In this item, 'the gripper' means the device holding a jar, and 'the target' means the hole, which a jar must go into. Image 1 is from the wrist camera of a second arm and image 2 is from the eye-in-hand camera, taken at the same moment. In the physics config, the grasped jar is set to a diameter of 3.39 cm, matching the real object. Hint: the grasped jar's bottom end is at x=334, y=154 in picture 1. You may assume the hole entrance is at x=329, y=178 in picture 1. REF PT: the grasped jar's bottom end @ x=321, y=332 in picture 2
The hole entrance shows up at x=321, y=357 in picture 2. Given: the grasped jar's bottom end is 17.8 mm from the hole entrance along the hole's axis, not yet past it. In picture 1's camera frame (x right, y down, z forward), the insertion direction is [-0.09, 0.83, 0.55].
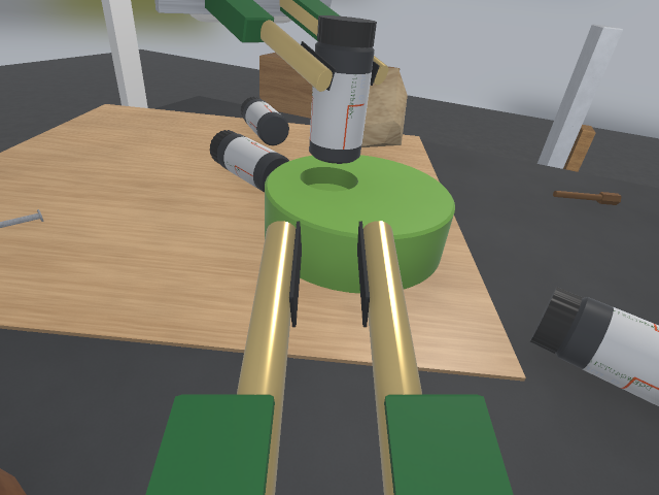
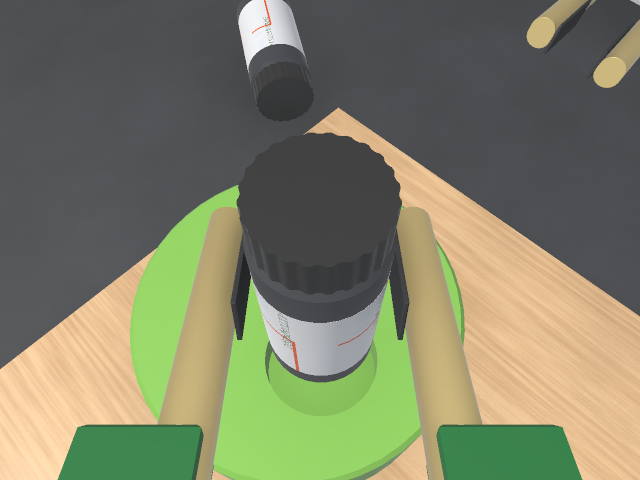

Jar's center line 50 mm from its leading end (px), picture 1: x=342, y=73
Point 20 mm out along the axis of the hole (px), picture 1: x=331, y=150
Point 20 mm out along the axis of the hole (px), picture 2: x=320, y=339
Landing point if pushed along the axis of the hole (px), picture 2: x=321, y=349
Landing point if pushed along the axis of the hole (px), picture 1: x=331, y=180

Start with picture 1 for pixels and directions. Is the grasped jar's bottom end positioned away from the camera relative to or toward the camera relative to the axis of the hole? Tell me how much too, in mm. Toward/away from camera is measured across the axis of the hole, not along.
Toward, 2.4 mm

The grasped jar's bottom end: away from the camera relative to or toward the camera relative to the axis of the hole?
Toward

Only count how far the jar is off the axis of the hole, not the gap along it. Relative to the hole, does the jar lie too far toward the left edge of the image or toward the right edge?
It lies too far toward the right edge.
